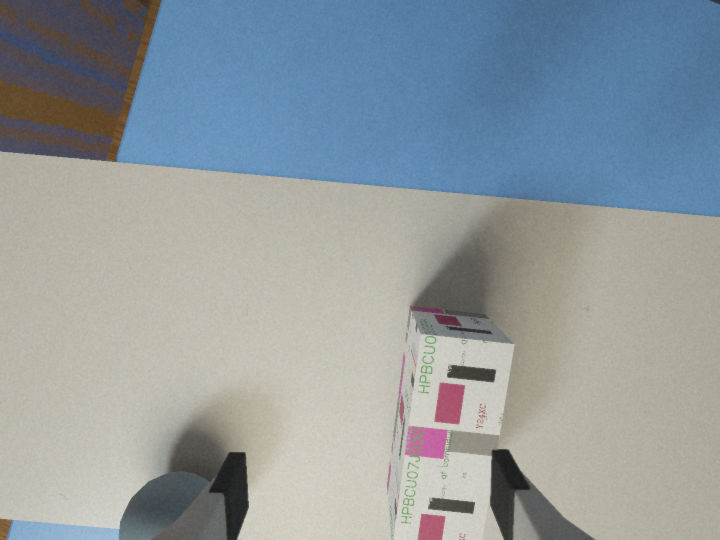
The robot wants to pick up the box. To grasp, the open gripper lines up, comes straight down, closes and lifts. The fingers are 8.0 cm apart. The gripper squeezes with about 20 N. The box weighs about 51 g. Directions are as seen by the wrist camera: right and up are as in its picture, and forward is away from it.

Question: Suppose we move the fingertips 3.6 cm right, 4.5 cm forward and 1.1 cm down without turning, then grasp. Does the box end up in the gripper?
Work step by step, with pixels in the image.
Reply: Open fingertips: (357, 460) and (547, 458)
Their height above the table: 5.7 cm
Way in: clear.
Between the pads: nothing. They close 0.6 cm short of it.
Answer: No.
